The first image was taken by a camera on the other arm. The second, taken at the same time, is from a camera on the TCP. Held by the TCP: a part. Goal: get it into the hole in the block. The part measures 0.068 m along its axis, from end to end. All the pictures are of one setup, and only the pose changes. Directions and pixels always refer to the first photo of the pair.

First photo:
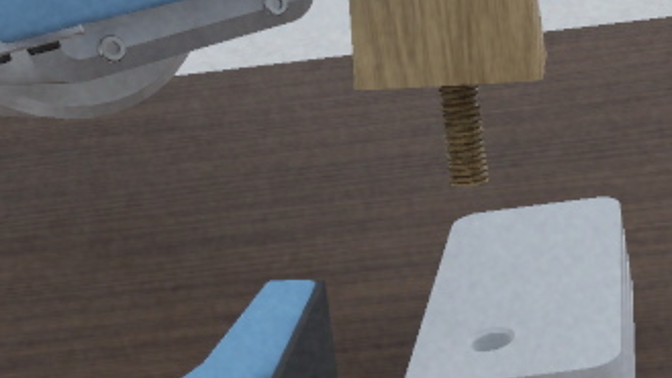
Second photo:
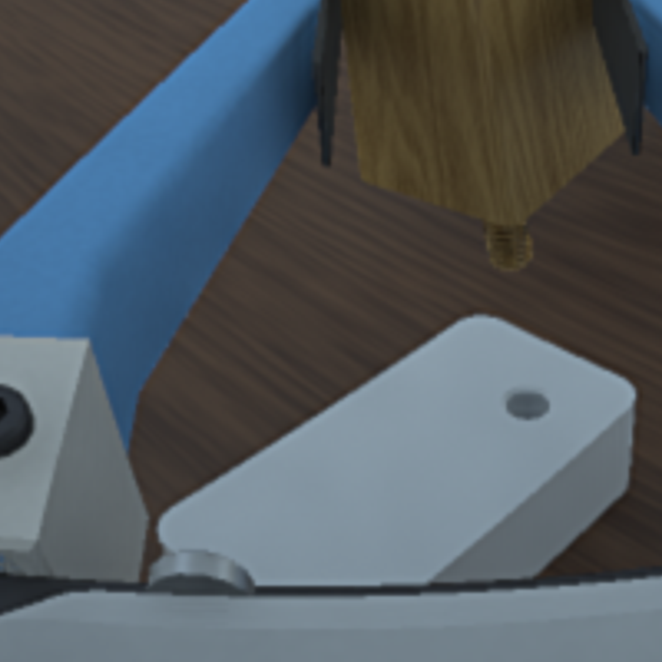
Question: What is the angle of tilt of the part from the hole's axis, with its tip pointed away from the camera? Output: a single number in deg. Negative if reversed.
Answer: -5
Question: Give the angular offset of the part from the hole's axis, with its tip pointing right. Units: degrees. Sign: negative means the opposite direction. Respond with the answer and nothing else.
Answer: -6
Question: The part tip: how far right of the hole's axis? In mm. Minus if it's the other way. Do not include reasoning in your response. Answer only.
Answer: 2
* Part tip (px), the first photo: (469, 182)
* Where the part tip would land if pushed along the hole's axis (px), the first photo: (502, 332)
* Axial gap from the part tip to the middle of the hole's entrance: 26 mm

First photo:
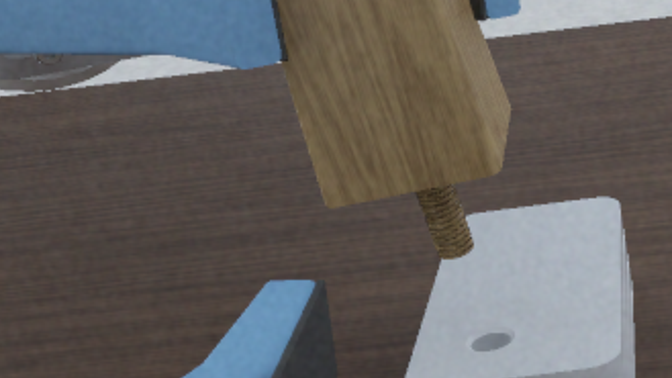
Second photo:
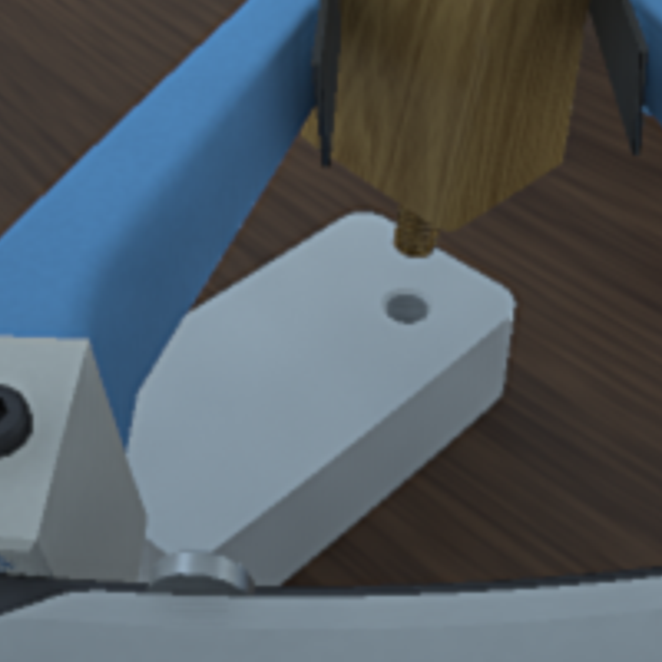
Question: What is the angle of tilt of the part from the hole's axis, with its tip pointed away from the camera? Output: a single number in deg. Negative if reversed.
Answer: 4
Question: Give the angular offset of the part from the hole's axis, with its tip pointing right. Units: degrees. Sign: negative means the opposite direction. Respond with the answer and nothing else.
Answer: 5
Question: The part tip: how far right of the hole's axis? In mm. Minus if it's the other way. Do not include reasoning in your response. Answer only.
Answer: -2
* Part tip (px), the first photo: (456, 250)
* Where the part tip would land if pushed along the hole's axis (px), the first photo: (475, 332)
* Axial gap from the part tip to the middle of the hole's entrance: 15 mm

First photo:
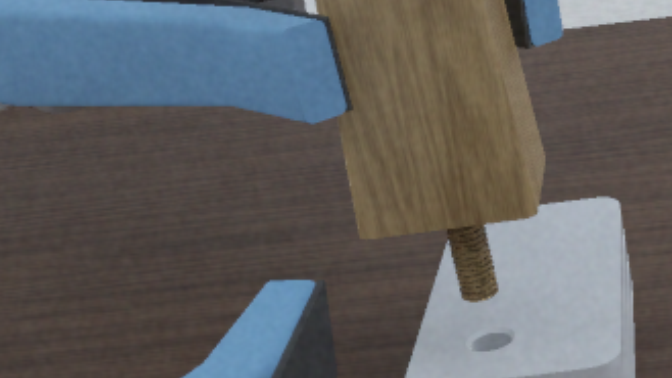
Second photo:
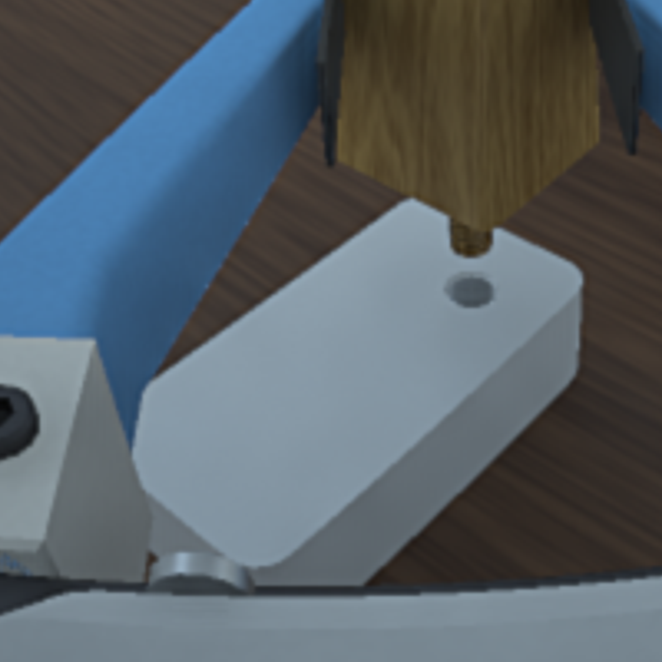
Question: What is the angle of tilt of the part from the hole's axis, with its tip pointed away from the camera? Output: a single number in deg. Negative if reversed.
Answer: 0
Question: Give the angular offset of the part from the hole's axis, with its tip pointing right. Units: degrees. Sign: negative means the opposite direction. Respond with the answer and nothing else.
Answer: 0
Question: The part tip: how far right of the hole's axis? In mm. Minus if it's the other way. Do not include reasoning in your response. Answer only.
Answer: 0
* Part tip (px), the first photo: (480, 293)
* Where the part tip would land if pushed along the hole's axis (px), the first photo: (490, 339)
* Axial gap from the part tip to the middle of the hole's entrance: 8 mm
